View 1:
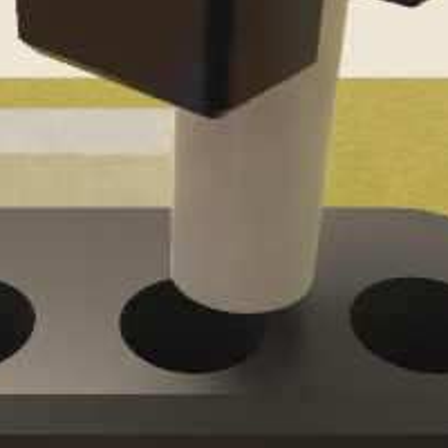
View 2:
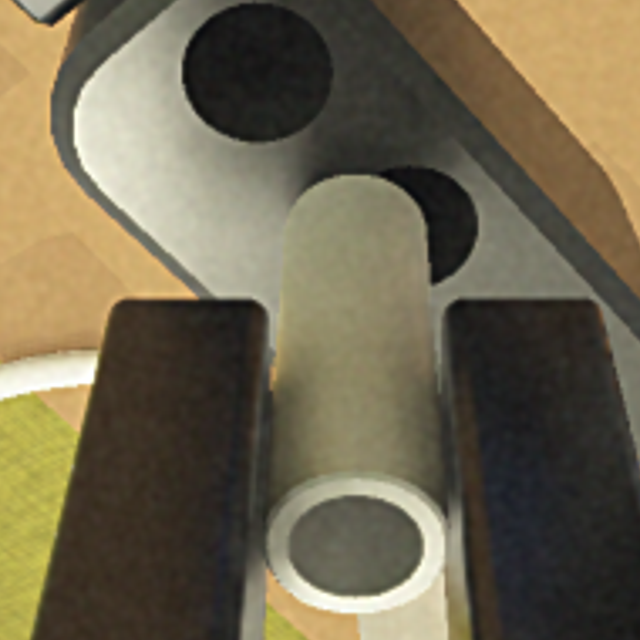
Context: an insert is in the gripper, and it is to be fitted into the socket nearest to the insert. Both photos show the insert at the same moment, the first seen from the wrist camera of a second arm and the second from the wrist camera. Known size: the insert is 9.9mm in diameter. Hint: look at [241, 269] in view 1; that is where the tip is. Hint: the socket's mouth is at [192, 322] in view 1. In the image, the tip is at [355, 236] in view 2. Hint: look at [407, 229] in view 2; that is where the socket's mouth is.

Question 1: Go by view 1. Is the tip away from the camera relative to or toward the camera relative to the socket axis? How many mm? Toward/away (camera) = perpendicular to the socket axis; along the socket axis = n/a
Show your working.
View 1: tip at [241, 269], socket at [192, 322]
View 2: tip at [355, 236], socket at [407, 229]
Let g be the gap along the axis, d the offset away from view 1's camera, and s the offset to the right in view 1
s ≈ 3.2 mm
In view 1 it looks 3.8 mm out along the axis: 0.75 g + 0.66 d - 0.02 s = 3.8
In view 2 it looks -3.7 mm across the axis (right is positive): -0.89 d - 0.45 s = -3.7
Solving: g = 2.9 mm, d = 2.5 mm
Answer: Away, 2.5 mm
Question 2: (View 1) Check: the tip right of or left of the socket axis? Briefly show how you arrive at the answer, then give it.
Tip at [241, 269], socket at [192, 322]
Gap along the axis ≈ 2.9 mm
Pushed straight in, it lands at [239, 302]
Its miss has a component of 45.6 px right
Scale that way ≈ 14.21 px/mm
Offset = 45.6 / 14.21 = 3.2 mm
Answer: Right
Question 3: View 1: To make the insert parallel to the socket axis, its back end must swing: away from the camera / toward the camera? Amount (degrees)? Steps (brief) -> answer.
Tip at [241, 269]
10 mm back along its center line: [251, 140]
If it were straight, that would be at [250, 145]
The difference has a component of 4.7 px away from the camera
At about 8.29 px/mm, that's 4.7 / 8.29 = 0.6 mm
Its back end leans asin(0.6 / 10) = 3° that way, so its tip points toward the camera
Answer: Toward, 3°
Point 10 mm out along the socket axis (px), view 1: [196, 204]
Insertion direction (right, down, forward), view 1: [0.00, 0.76, 0.65]
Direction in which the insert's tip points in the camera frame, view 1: [-0.01, 0.79, 0.61]
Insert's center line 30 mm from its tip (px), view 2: [355, 524]
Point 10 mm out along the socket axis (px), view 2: [419, 302]
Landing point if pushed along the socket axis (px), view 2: [353, 217]
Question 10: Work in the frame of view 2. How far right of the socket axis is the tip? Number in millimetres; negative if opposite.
-3.7
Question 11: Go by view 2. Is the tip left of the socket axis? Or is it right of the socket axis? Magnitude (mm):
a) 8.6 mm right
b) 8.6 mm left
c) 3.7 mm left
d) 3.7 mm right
c
